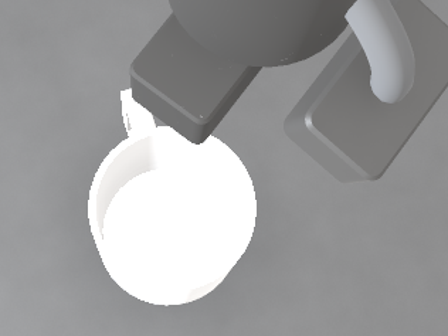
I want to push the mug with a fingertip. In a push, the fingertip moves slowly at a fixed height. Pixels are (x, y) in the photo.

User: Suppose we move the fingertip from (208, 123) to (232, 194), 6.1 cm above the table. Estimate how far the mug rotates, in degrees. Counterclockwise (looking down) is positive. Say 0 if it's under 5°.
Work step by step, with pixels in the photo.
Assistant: In the photo, it goes mostly down.
The center of mass is at (166, 213). Projected to the push's height, it's at (167, 206).
The push's line passes right of the center of mass.
Pushing down, right of the center of mass, turns it clockwise.
Answer: -33
